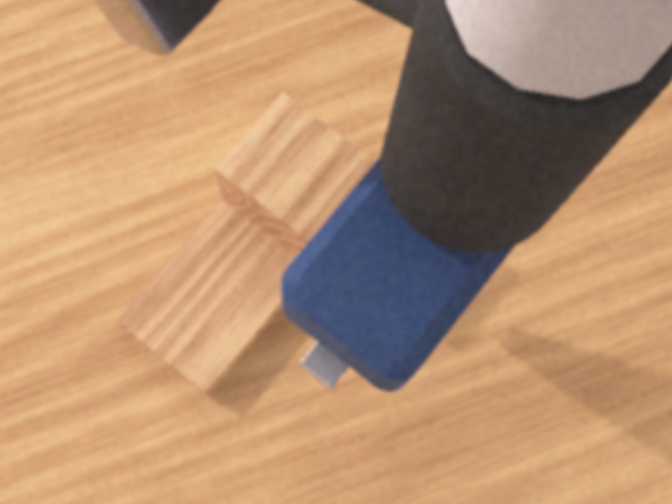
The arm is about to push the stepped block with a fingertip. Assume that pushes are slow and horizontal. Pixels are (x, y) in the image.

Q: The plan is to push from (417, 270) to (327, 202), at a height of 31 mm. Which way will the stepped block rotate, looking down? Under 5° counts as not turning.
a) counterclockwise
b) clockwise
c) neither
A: a

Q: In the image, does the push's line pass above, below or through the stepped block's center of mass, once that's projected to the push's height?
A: Above it

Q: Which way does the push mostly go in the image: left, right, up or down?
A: left
